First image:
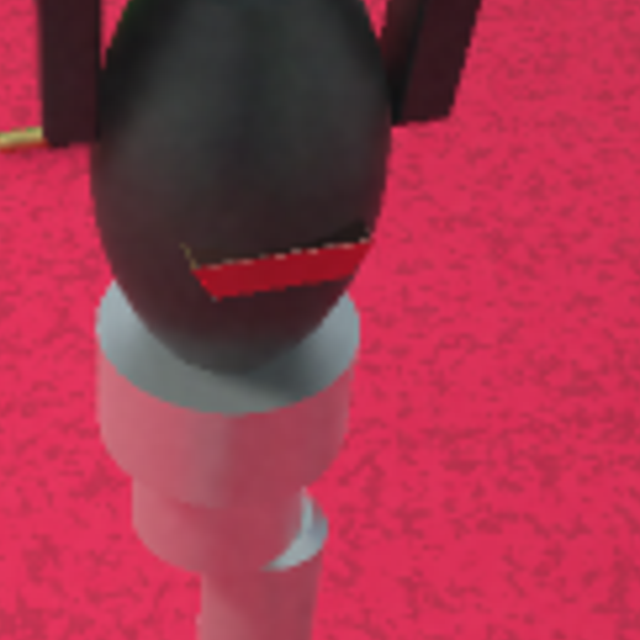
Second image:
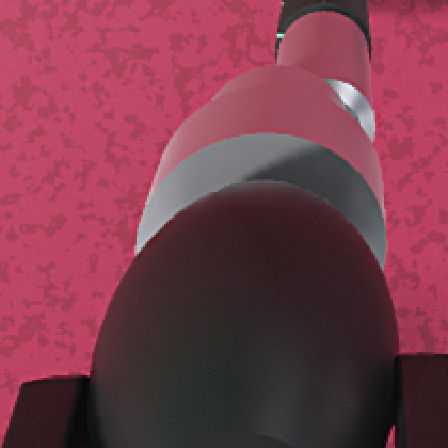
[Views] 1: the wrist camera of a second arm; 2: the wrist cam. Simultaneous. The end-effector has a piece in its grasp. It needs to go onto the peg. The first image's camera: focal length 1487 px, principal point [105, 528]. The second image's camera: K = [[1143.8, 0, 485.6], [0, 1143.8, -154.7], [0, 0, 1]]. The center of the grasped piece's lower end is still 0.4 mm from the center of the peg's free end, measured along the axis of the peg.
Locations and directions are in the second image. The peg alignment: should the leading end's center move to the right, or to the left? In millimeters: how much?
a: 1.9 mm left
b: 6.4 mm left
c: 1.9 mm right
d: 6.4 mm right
d
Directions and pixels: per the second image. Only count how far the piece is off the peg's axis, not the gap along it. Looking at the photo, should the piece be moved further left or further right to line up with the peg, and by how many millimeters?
Further right, 6.4 mm
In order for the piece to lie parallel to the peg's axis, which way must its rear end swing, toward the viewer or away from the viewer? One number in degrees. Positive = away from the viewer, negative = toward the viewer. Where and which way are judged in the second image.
-2
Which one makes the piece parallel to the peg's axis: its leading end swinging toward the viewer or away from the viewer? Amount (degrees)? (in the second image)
2° away
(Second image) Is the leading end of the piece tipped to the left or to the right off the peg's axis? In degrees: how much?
0°
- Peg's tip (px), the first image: [267, 512]
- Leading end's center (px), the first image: [216, 511]
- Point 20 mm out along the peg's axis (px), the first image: [278, 392]
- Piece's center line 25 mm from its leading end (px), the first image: [225, 362]
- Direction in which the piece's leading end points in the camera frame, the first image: [0.02, 0.66, 0.75]
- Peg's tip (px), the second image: [321, 135]
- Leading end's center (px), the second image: [276, 135]
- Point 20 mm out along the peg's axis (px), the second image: [320, 198]
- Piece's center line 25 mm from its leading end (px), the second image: [266, 223]
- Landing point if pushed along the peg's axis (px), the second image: [277, 134]
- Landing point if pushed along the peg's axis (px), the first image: [216, 513]
